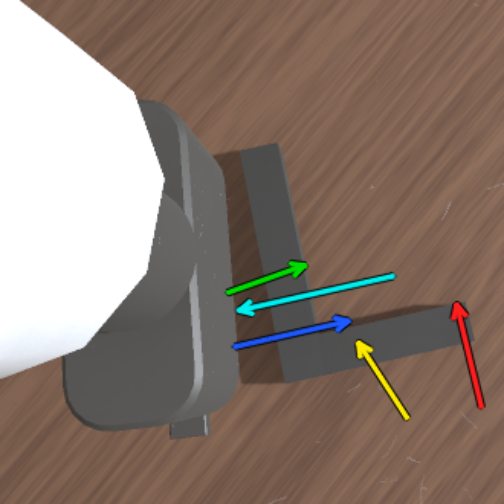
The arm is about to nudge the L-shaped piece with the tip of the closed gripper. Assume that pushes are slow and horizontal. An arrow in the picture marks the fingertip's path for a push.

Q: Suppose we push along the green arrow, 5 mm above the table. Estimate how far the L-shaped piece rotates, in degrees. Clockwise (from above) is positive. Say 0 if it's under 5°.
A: 12
